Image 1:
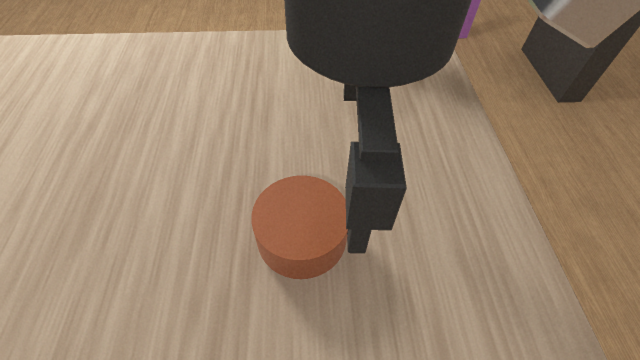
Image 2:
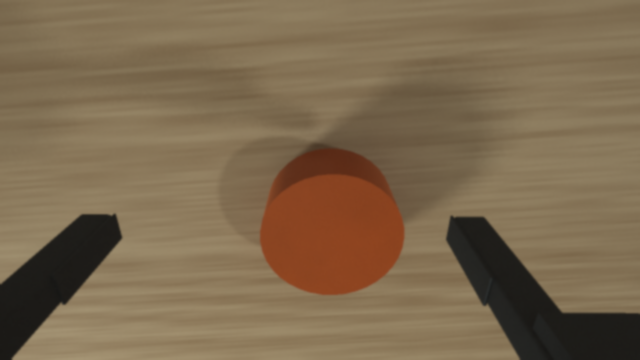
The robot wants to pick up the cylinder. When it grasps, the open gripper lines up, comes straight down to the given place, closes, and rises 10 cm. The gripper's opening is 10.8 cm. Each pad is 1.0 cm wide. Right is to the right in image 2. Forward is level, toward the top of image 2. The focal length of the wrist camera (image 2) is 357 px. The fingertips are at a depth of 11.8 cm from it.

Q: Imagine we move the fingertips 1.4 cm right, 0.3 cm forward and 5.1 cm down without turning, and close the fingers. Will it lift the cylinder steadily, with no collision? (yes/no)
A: no

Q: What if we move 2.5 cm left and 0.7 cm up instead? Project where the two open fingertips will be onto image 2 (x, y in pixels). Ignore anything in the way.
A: (26, 238) and (375, 240)

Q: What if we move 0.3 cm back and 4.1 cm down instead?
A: (168, 179) and (415, 181)
